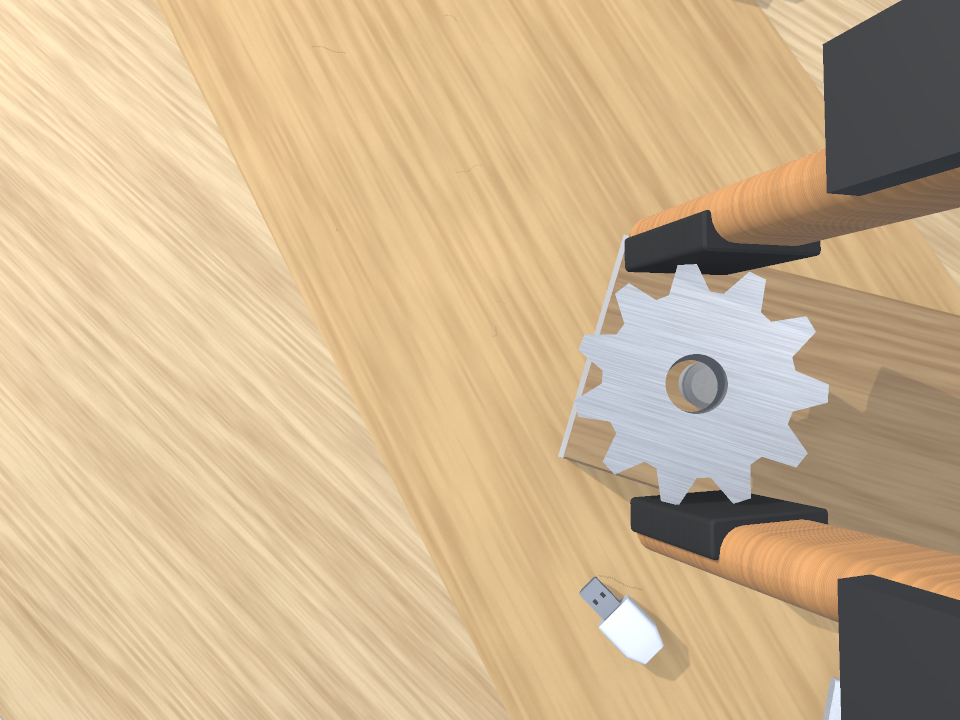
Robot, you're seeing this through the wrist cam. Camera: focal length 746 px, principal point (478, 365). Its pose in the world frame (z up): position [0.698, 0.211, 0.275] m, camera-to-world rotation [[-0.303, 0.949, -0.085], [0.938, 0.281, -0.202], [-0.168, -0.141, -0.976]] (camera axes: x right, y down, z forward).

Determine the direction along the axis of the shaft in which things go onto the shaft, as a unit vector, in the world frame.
[-0.13, 0.00, -0.99]

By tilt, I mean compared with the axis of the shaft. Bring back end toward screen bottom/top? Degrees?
Toward screen bottom, 2°

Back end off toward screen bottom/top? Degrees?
Toward screen top, 2°
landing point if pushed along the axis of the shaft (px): (689, 385)

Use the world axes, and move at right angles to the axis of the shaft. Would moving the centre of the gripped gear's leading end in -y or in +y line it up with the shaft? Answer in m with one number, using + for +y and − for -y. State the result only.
+0.0042
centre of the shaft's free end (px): (710, 385)
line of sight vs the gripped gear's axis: 3°
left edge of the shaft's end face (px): (691, 385)
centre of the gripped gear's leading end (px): (690, 385)
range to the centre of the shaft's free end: 17.7 cm
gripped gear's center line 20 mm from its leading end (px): (695, 384)

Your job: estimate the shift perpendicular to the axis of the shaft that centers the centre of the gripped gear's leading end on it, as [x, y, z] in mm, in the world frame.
[-1.4, 4.2, 0.2]

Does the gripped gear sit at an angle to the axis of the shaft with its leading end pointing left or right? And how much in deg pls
right, 1°

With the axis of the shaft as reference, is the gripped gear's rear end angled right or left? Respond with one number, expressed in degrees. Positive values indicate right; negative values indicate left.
-1
